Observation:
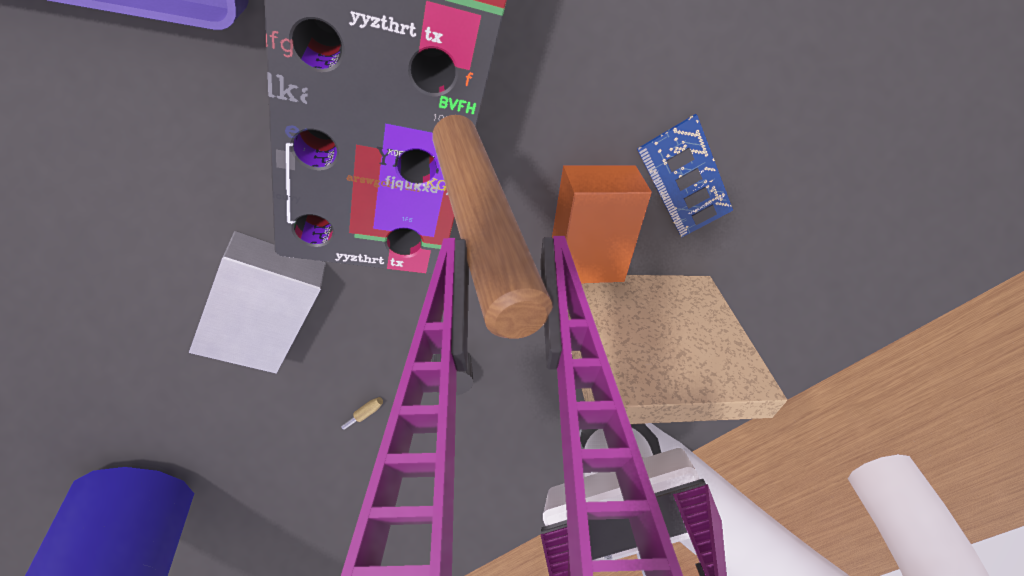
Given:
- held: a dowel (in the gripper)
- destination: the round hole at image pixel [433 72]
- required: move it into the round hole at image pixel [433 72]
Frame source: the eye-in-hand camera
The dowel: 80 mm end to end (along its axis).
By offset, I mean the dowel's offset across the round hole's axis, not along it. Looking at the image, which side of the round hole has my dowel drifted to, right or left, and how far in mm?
Right, 5 mm
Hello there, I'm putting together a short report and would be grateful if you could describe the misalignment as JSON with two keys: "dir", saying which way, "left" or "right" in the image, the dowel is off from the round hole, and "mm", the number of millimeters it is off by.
{"dir": "right", "mm": 5}
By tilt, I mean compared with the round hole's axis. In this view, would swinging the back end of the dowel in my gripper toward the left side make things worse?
No
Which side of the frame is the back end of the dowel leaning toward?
Right
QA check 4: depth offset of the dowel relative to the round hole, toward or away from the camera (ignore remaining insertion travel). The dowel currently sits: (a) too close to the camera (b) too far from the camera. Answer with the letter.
b
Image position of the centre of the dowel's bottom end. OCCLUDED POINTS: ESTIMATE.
[454, 134]
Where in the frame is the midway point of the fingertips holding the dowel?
[504, 250]
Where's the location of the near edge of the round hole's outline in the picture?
[431, 48]
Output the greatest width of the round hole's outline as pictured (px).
47 px
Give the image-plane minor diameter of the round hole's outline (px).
44 px
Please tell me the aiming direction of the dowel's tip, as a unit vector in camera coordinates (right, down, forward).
[-0.24, -0.67, 0.71]
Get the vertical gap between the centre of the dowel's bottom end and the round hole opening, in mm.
19 mm
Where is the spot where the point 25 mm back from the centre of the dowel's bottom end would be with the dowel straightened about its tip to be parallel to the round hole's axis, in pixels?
[458, 176]
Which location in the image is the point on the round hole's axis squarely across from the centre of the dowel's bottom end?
[434, 96]
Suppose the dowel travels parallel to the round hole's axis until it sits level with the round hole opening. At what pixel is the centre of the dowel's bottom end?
[451, 107]
